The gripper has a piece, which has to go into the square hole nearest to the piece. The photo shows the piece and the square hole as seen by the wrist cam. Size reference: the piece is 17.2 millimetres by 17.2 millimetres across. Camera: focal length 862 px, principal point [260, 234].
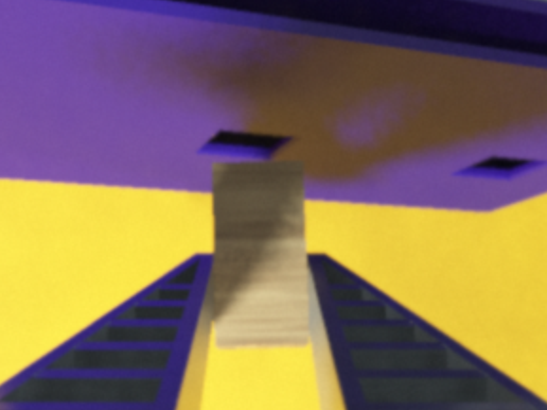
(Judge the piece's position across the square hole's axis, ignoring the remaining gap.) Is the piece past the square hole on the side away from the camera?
No
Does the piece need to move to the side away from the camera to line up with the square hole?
Yes
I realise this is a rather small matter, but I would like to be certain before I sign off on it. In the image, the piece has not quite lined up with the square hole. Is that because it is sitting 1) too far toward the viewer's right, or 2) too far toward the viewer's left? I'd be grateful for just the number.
1
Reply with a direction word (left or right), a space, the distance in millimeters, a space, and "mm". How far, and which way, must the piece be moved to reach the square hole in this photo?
left 2.1 mm
